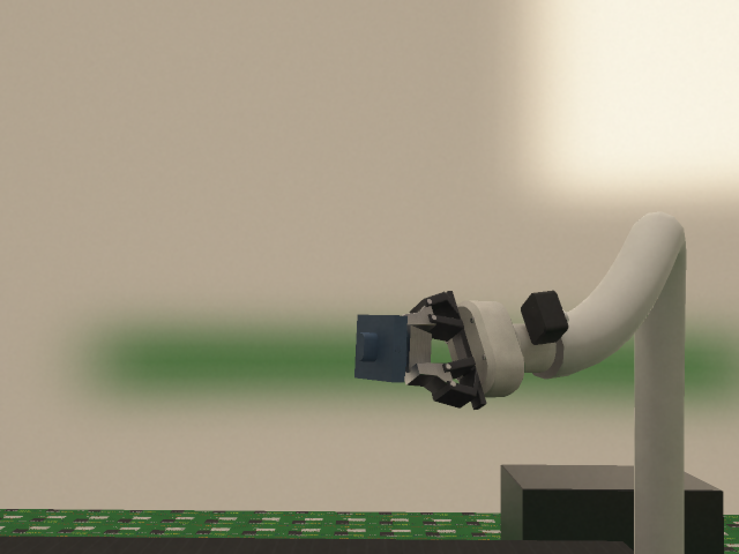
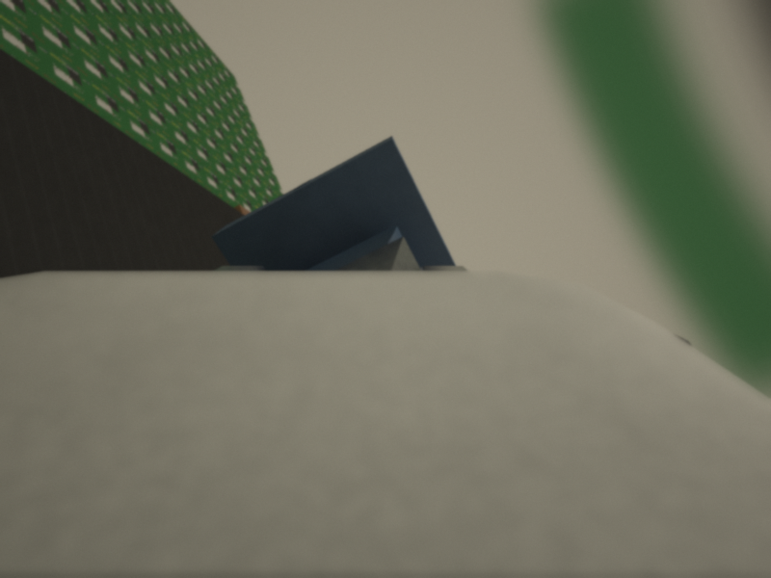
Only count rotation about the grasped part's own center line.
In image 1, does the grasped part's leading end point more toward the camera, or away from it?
Toward

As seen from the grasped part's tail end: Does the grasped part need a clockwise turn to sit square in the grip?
Yes

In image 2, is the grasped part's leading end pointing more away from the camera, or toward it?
Away
